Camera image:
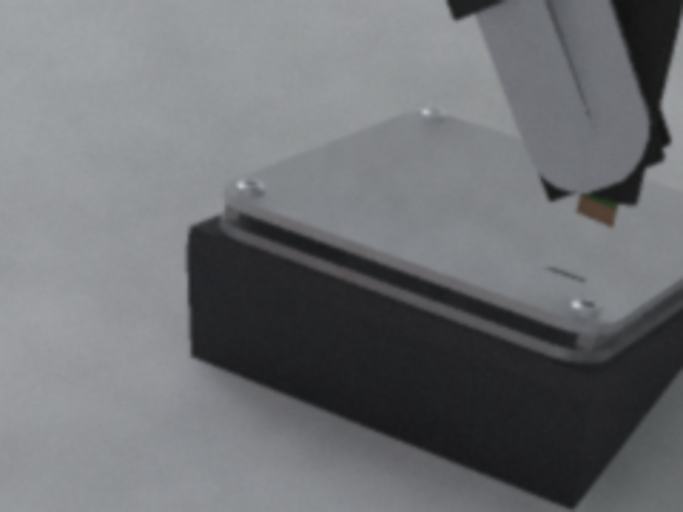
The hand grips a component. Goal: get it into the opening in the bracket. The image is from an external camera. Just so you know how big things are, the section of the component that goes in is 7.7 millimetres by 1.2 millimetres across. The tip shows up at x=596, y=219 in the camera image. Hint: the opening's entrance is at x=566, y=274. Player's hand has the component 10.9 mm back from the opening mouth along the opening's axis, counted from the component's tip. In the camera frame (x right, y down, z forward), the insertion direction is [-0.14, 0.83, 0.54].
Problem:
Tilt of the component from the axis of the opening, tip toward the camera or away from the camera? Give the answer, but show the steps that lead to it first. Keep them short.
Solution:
Tip at x=596, y=219
30 mm back along its center line: x=634, y=48
If it were straight, that would be at x=644, y=44
The difference has a component of 4.7 px toward the camera
At about 1.47 px/mm, that's 4.7 / 1.47 = 3.2 mm
Its tail end leans asin(3.2 / 30) = 6° that way, so its tip points away from the camera
Answer: Away

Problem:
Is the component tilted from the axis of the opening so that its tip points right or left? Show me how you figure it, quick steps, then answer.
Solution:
Tip at x=596, y=219
30 mm back along its center line: x=634, y=48
If it were straight, that would be at x=644, y=44
The difference has a component of 8.2 px left
At about 6.2 px/mm, that's 8.2 / 6.2 = 1.3 mm
Its tail end leans asin(1.3 / 30) = 2° that way, so its tip points right
Answer: Right
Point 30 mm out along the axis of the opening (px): x=612, y=105
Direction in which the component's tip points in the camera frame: [-0.07, 0.78, 0.62]
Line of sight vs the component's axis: 66°
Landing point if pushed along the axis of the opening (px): x=580, y=279
